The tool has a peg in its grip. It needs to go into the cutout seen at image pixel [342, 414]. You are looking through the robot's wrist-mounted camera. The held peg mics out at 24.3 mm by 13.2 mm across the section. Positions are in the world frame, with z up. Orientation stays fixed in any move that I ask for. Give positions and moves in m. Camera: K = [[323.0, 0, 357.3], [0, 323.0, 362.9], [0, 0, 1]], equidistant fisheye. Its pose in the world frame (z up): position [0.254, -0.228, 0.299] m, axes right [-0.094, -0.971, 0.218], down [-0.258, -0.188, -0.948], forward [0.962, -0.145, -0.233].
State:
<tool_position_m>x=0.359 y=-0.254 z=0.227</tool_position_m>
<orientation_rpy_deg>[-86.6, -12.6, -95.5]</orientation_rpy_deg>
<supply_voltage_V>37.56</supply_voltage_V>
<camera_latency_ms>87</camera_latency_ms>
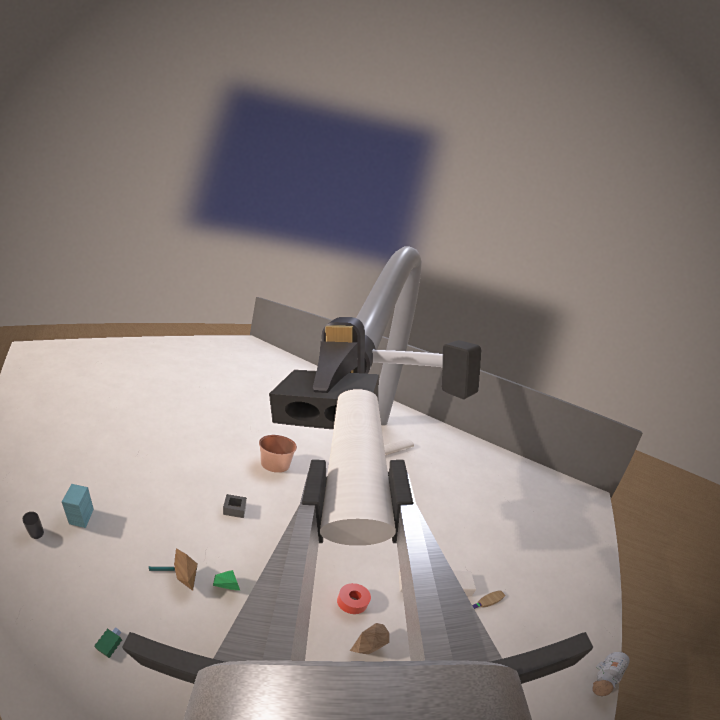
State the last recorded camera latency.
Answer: 87 ms

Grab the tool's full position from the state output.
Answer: x=0.359 y=-0.254 z=0.227
